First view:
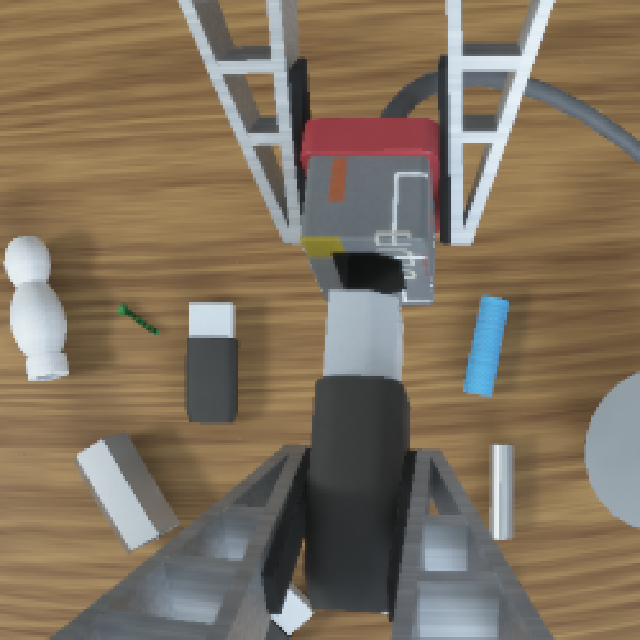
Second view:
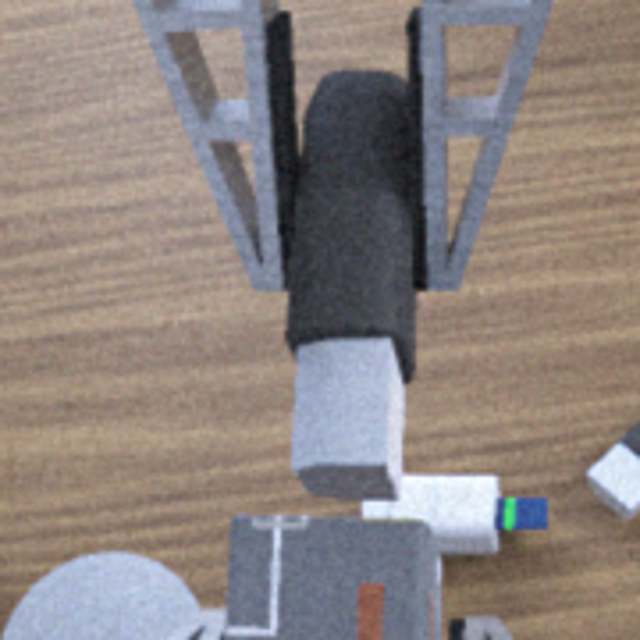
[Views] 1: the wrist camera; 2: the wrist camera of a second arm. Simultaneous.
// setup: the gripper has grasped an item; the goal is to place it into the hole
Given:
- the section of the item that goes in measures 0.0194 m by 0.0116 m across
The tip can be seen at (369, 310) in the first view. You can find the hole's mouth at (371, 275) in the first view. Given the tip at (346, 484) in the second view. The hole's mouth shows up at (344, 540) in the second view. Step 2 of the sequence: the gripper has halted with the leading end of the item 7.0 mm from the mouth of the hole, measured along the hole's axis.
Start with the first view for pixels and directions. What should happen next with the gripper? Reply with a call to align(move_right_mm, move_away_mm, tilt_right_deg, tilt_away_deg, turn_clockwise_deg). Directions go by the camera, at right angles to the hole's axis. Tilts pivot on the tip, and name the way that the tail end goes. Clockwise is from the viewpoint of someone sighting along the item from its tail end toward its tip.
align(0.0, 0.0, 0, 0, 0)
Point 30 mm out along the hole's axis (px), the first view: (362, 434)
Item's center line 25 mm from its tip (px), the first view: (362, 445)
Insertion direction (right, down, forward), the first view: [0.02, -0.86, 0.51]
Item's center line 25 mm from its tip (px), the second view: (355, 295)
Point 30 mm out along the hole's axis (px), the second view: (354, 309)
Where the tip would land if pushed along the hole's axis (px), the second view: (344, 540)
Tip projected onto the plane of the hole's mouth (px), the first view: (371, 275)
